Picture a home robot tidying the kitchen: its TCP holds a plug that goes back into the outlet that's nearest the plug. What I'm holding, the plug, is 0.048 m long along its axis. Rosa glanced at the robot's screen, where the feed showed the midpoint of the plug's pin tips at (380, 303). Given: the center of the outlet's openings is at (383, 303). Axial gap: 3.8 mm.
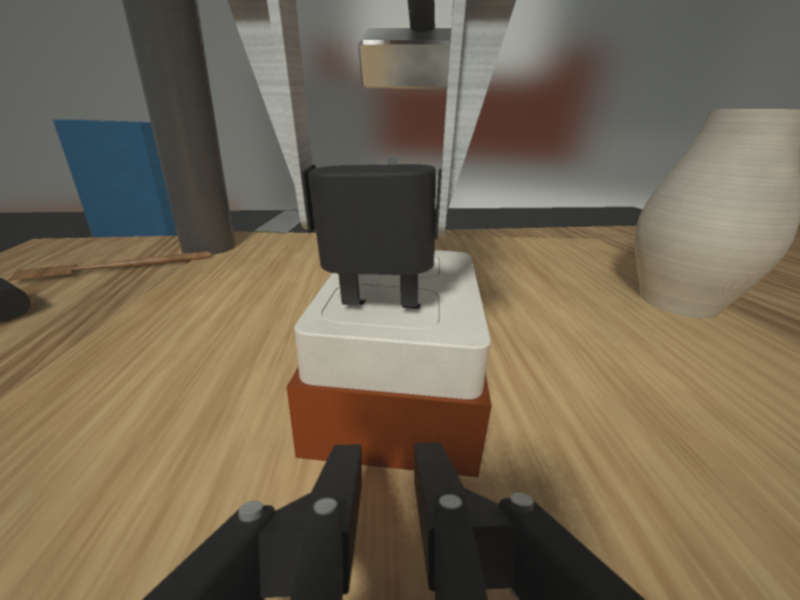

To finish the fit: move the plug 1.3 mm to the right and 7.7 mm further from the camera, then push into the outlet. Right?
Not yet. Swing the plug's upper end 3.6° to the right, pivoting on its tip. Then make that move, and push it straight in.
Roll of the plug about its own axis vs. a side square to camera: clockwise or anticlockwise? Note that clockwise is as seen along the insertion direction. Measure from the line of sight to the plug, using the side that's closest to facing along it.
clockwise
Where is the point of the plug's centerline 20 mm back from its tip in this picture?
(377, 252)
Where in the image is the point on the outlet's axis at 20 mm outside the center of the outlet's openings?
(384, 255)
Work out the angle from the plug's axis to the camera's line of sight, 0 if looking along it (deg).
62.3°
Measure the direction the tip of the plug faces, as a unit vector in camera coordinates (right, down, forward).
[0.03, 0.89, 0.46]
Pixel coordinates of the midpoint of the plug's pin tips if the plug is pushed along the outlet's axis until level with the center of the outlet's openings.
(380, 312)
